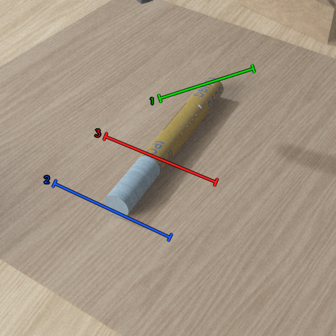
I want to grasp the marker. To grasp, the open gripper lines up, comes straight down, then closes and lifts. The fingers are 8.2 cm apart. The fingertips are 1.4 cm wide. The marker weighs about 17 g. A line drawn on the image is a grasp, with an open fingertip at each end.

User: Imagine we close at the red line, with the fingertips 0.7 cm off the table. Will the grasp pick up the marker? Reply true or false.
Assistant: true
